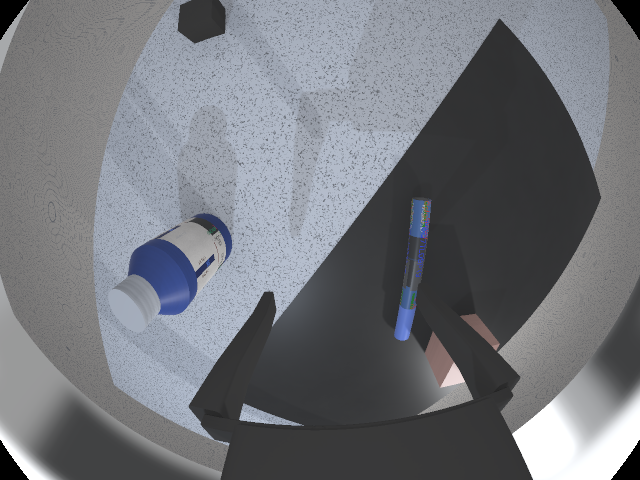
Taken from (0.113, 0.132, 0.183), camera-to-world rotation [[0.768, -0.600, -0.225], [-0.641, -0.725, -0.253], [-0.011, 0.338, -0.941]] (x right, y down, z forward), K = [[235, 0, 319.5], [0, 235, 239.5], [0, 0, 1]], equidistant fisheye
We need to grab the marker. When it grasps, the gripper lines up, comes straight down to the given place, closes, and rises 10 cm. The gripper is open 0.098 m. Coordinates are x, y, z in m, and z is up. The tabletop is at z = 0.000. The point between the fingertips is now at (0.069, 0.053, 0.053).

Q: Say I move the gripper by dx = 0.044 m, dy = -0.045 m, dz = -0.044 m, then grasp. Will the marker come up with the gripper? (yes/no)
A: yes
